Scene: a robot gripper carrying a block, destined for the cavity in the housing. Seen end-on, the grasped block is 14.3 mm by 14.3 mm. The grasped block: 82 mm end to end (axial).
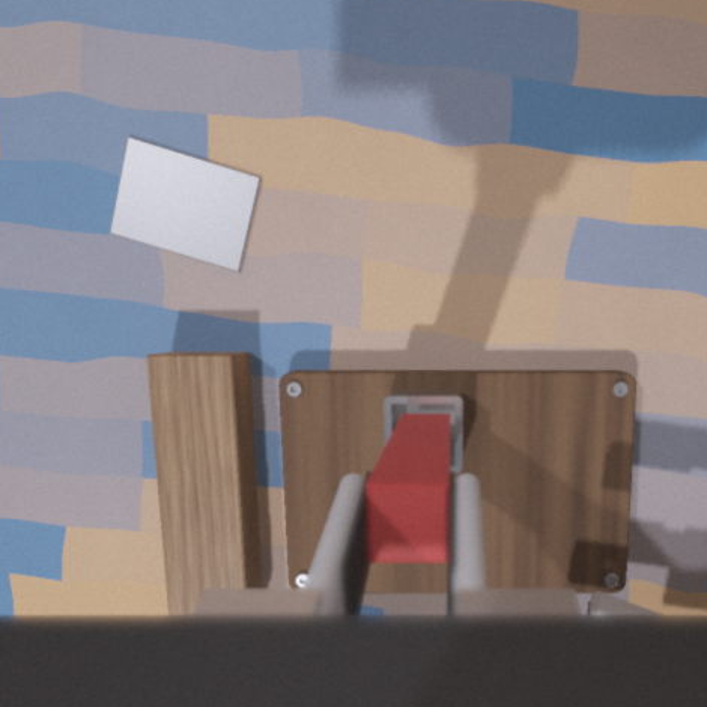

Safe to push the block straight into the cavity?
Yes. It's lined up and straight, so slide it straight in.
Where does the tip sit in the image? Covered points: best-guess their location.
(426, 436)
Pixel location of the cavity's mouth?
(423, 435)
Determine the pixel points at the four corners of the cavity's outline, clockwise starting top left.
(391, 403), (455, 403), (455, 465), (392, 465)
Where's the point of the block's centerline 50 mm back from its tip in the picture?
(417, 478)
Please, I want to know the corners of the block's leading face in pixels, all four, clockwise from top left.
(404, 415), (448, 415), (448, 457), (405, 457)
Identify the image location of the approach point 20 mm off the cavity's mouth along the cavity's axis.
(419, 448)
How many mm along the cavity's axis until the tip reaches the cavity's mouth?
Hard to tell from nearly end-on: roughly 0 to 20 mm. A look from the side would settle it.
